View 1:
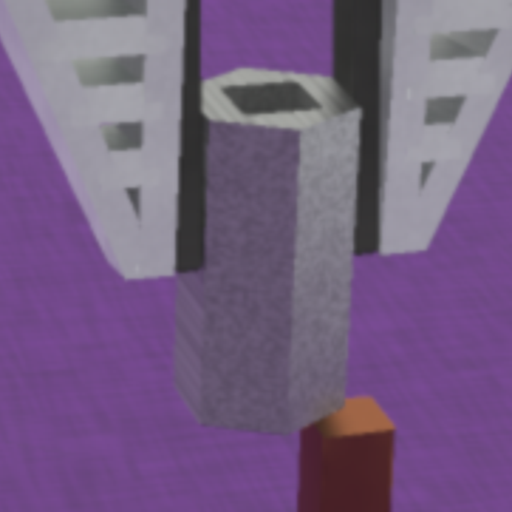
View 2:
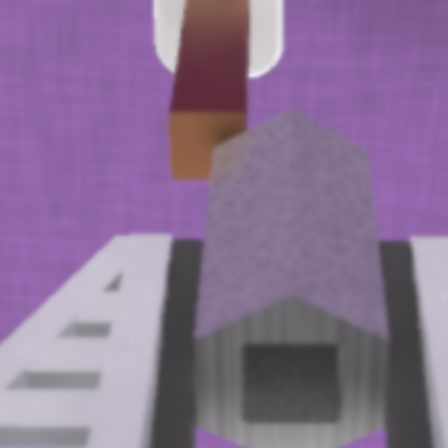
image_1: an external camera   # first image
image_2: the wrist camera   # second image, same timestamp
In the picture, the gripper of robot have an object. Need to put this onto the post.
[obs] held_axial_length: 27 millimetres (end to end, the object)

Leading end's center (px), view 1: (258, 399)
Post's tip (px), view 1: (347, 416)
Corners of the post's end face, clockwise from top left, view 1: (299, 404), (370, 395), (397, 428), (324, 438)
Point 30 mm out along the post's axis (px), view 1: (362, 74)
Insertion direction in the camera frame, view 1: [-0.03, 0.93, 0.35]
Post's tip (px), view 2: (207, 146)
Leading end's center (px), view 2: (290, 185)
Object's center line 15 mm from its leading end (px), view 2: (290, 286)
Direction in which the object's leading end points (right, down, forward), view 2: [0.02, -0.53, 0.85]
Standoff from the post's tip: 1.0 mm
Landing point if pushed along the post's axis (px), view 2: (290, 179)
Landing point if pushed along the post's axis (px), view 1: (258, 409)
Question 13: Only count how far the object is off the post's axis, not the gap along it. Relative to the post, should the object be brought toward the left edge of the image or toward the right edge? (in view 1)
It should be brought toward the right edge.
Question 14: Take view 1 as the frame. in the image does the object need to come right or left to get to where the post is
right
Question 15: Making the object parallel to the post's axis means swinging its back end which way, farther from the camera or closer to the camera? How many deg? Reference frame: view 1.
0°
